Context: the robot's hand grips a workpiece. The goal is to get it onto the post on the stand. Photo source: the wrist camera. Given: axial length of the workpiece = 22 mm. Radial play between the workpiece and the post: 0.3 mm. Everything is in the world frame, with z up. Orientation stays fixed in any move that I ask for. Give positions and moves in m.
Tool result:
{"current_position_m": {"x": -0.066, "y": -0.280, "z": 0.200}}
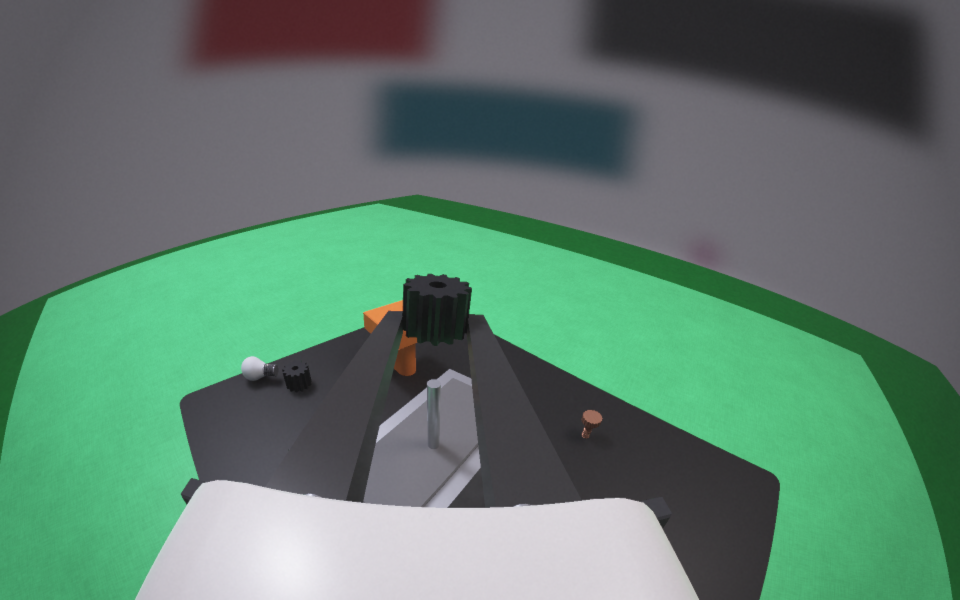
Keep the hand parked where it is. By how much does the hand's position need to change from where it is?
{"x": 0.000, "y": 0.000, "z": 0.000}
